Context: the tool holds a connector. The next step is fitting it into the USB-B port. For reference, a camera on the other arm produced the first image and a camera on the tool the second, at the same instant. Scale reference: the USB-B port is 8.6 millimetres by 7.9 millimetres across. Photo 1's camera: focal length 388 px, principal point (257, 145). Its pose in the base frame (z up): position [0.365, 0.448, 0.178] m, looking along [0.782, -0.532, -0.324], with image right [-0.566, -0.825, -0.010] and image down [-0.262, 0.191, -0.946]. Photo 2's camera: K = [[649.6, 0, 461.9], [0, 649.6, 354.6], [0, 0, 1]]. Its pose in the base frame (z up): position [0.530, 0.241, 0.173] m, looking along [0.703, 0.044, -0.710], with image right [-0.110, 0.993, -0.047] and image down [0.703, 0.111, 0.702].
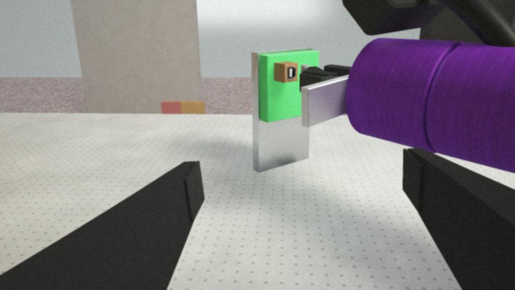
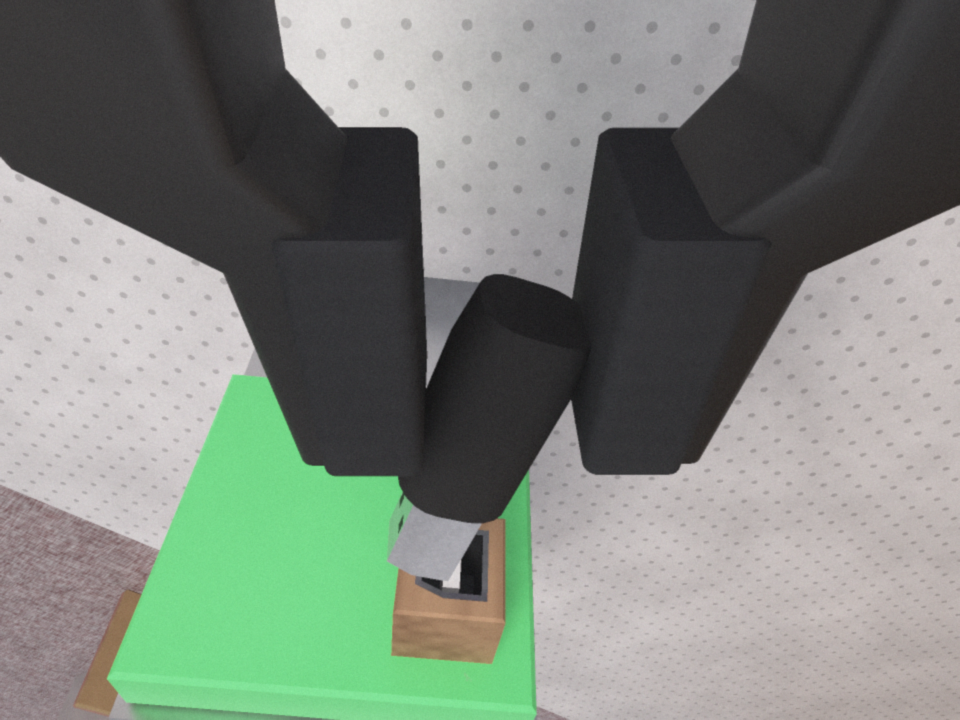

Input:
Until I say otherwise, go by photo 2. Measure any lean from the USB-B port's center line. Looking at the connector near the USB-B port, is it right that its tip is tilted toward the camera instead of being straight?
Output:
Yes
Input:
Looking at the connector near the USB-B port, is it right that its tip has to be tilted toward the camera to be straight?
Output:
No
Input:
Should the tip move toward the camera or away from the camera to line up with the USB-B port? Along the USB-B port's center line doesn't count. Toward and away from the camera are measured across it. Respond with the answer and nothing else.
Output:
Away
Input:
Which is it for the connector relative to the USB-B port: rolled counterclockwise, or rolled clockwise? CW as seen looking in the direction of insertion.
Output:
Counterclockwise
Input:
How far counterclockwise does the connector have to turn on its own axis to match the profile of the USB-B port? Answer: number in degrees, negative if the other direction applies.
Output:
-3
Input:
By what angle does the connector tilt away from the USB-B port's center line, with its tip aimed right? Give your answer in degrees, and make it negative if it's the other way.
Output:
-14
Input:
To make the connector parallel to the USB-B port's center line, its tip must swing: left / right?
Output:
Right
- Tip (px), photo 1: (304, 68)
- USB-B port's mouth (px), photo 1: (291, 72)
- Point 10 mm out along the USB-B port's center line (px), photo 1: (299, 74)
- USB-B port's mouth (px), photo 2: (452, 561)
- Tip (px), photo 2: (417, 547)
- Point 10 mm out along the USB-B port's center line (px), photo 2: (459, 522)
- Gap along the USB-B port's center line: 10.2 mm
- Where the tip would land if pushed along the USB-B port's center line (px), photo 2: (414, 586)
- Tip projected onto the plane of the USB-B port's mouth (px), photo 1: (296, 67)
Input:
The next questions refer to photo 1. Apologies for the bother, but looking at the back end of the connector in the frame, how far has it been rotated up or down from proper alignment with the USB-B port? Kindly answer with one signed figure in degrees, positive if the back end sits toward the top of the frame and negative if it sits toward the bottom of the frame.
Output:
-12°
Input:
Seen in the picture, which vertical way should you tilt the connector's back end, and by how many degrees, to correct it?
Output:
Up, 12°
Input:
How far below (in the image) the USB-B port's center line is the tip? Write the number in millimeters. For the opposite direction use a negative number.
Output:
-4.8
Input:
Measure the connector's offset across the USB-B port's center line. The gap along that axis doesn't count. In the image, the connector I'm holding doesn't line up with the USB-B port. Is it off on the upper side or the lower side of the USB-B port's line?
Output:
upper
